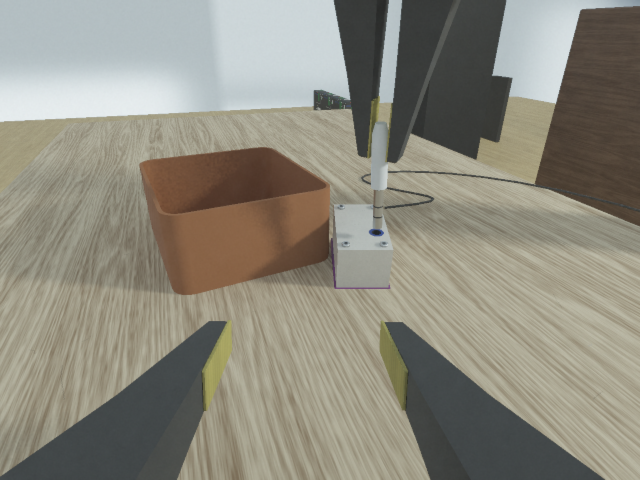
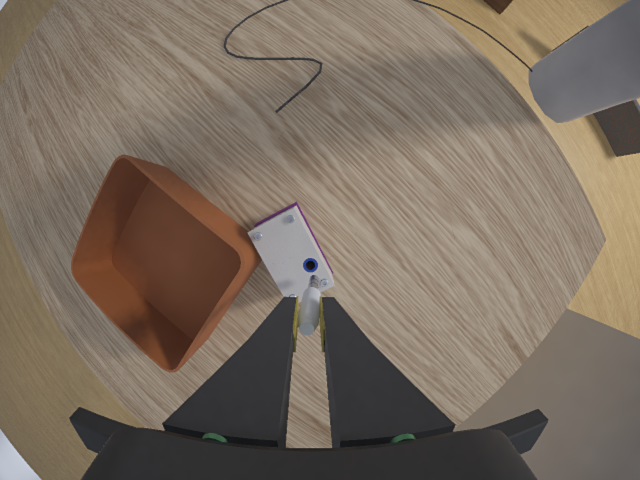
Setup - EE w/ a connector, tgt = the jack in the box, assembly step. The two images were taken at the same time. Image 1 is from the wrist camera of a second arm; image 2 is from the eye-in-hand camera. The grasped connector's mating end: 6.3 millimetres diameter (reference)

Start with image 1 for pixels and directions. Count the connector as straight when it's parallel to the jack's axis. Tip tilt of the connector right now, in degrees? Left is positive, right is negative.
-3°
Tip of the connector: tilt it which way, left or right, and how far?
3° to the left
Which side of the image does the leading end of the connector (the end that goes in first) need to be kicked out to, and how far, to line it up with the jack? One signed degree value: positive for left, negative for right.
3°
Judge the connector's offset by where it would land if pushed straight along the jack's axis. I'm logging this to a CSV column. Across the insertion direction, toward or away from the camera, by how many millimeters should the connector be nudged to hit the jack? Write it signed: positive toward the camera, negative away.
-7.6
